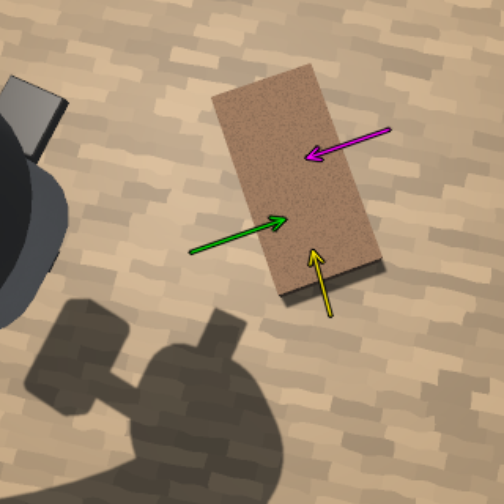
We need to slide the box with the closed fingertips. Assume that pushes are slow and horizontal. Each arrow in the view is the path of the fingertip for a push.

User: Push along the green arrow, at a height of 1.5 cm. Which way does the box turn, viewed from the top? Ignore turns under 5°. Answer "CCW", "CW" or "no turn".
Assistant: CCW
